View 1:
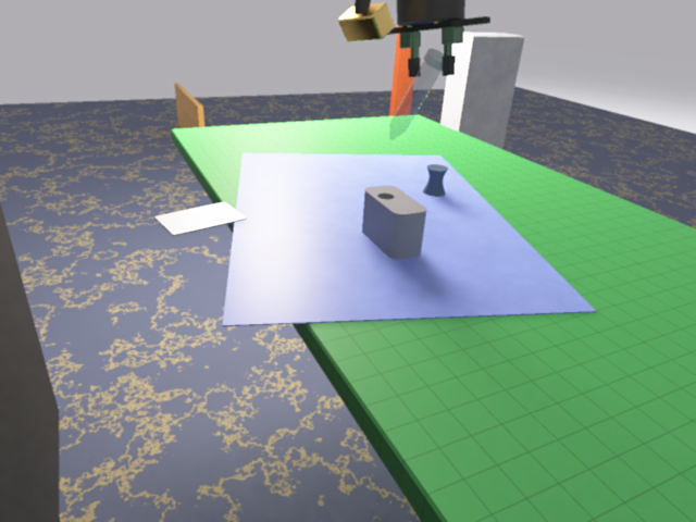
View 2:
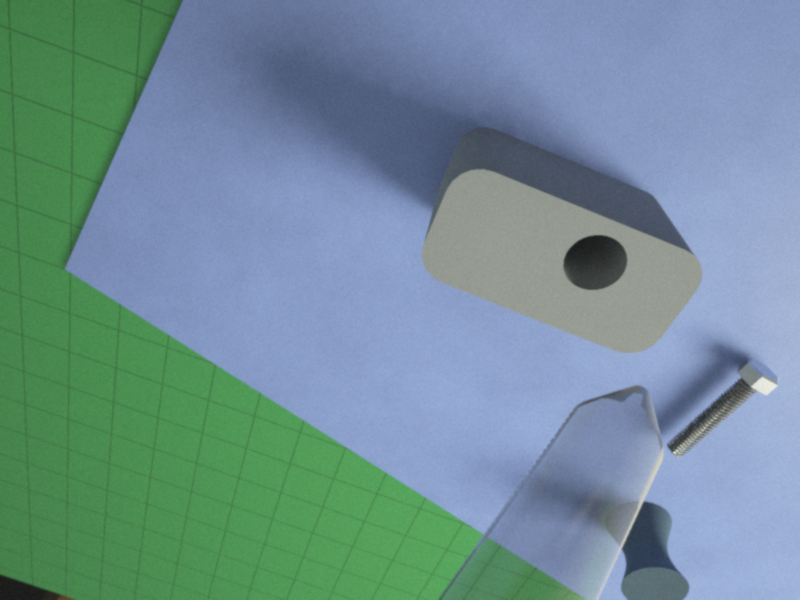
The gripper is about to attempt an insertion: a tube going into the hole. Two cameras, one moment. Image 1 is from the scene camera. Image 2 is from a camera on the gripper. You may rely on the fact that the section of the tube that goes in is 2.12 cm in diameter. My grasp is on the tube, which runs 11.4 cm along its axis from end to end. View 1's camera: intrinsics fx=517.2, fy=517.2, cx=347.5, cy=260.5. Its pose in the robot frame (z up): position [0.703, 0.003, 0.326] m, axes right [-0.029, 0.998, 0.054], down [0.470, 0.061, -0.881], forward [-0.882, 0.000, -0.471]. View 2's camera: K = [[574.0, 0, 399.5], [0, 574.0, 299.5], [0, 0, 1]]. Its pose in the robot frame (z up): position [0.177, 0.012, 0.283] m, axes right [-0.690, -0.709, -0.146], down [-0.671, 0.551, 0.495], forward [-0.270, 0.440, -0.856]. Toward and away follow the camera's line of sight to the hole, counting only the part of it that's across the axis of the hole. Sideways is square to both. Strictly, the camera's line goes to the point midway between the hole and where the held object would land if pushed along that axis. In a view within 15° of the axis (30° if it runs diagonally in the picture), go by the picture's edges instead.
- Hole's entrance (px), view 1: [385, 196]
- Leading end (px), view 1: [391, 138]
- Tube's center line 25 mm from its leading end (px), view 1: [400, 122]
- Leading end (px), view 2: [639, 394]
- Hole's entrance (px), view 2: [594, 263]
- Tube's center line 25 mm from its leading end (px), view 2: [604, 454]
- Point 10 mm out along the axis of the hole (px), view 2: [599, 276]
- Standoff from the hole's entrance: 73.5 mm
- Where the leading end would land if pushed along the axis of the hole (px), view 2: [595, 263]
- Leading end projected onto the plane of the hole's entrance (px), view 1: [385, 196]
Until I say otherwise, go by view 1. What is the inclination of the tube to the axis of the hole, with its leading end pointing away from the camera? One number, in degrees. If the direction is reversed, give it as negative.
19
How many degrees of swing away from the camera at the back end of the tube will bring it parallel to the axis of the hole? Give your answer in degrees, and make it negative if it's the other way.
19
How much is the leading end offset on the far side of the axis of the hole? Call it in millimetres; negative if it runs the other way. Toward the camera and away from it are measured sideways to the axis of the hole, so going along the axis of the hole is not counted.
0.2
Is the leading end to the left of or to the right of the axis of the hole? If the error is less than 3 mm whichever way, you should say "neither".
neither
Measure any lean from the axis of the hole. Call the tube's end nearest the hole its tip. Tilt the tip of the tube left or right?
Right
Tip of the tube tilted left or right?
Left
